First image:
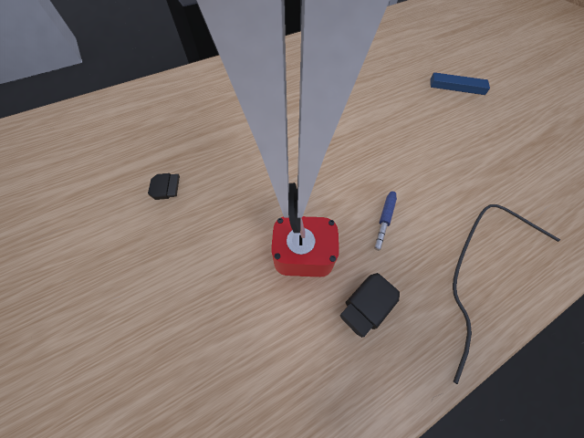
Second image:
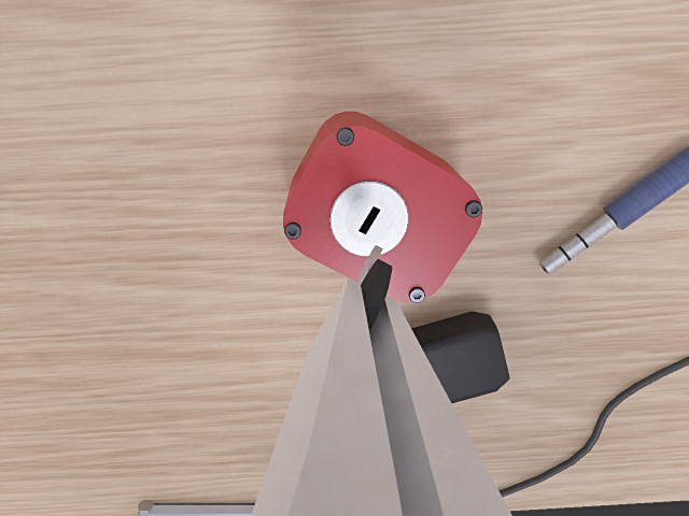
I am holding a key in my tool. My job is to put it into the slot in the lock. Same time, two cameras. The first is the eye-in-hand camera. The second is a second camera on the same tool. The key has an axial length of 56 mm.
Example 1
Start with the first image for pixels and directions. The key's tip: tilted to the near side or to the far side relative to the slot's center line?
far side
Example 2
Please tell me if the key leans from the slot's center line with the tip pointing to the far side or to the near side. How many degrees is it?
5° to the far side
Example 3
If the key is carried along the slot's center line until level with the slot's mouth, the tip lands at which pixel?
(302, 243)
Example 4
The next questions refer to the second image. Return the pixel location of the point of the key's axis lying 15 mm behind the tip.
(367, 275)
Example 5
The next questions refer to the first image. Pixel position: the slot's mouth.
(300, 240)
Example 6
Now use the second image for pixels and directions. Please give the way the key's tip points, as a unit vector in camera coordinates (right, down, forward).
[0.15, -0.35, 0.93]
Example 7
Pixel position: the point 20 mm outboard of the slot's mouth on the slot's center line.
(374, 242)
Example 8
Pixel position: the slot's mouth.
(369, 220)
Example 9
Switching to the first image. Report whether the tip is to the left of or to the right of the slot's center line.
right
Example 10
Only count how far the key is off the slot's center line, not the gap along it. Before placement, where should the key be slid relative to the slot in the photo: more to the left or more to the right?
It should be slid more to the left.
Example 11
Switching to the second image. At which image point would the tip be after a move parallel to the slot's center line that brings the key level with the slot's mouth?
(369, 232)
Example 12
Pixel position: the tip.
(373, 254)
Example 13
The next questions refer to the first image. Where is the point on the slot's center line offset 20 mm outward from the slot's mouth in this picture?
(301, 229)
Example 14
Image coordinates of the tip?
(303, 233)
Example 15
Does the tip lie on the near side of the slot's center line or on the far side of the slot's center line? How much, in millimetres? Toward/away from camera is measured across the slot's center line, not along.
3.1 mm to the near side
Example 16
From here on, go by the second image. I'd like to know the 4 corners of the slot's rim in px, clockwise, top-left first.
(373, 205), (381, 209), (365, 235), (358, 231)
